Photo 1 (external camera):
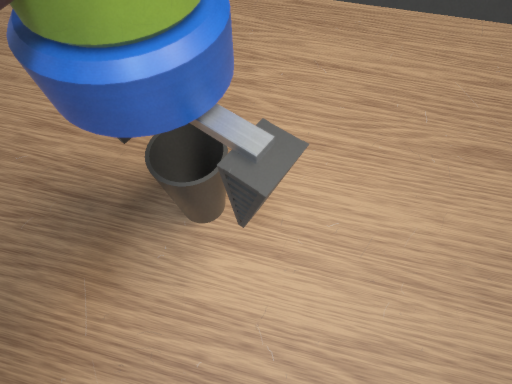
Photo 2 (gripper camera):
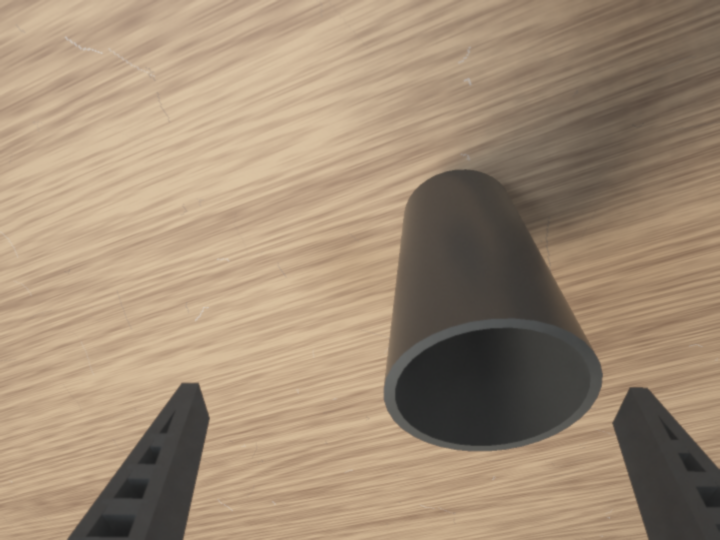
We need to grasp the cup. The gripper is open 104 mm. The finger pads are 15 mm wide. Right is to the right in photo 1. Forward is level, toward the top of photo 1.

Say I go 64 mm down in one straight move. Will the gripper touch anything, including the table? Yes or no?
Yes
